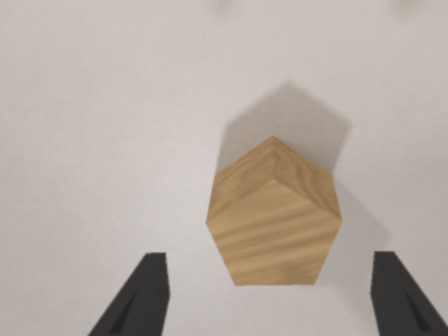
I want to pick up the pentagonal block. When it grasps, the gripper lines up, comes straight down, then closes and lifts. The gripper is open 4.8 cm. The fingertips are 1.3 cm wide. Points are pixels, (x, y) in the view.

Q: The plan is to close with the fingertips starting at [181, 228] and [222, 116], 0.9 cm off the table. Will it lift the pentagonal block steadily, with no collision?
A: No.
